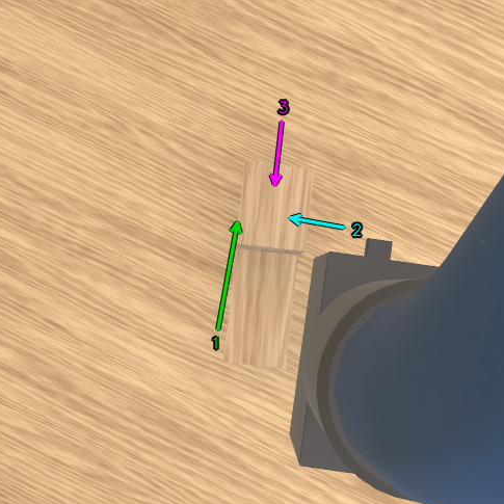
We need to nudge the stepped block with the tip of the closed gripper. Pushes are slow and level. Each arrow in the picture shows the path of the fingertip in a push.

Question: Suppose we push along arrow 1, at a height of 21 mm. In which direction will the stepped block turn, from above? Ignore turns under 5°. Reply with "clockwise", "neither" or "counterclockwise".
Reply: clockwise
